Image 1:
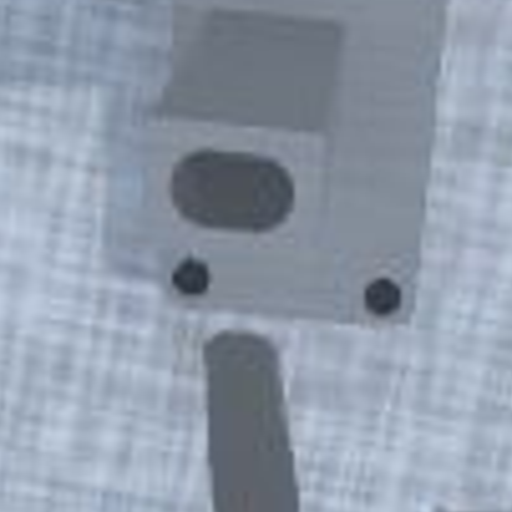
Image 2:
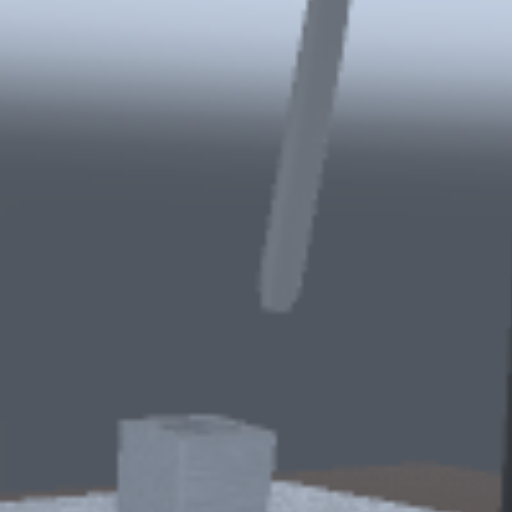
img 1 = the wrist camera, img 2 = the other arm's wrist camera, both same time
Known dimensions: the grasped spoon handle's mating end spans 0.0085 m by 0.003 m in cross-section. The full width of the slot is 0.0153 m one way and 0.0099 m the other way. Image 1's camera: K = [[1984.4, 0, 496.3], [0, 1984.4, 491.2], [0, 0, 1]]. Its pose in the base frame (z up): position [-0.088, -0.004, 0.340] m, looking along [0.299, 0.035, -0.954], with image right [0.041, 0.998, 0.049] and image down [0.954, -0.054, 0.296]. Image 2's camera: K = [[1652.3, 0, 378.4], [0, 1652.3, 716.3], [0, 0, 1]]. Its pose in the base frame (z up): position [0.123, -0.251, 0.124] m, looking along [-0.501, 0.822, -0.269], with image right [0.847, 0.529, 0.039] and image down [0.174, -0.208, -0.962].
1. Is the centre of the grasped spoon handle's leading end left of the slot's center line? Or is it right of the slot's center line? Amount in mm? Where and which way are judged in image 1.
5.6 mm right
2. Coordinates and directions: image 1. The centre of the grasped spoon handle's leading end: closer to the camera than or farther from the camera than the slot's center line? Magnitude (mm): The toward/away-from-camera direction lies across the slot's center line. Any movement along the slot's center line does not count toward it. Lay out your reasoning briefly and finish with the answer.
Image 1: leading end at (239, 339), slot at (232, 191)
Image 2: leading end at (275, 311), slot at (199, 427)
Let g be the gap along the axis, d the offset away from image 1's camera, and s the offset to the right in image 1
s ≈ 5.6 mm
In image 1 it looks 15.8 mm out along the axis: 0.27 g + 0.96 d - 0.04 s = 15.8
In image 2 it looks 19.8 mm out along the axis: 0.98 g - 0.15 d + 0.1 s = 19.8
Solving: g = 21.3 mm, d = 10.7 mm
Answer: 10.7 mm farther
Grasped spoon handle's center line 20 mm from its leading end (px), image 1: (245, 401)
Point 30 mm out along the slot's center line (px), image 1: (208, 262)
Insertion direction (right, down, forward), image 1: [-0.04, -0.40, 0.92]
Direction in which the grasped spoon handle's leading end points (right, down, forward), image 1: [-0.15, -0.40, 0.90]
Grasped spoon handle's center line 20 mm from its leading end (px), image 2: (297, 184)
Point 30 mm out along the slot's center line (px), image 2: (215, 244)
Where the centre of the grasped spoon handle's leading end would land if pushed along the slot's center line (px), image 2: (262, 440)
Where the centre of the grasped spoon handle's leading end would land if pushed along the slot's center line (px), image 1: (253, 283)
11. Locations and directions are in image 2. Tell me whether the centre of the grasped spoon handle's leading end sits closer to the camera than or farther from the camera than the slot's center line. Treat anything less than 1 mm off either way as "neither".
Closer
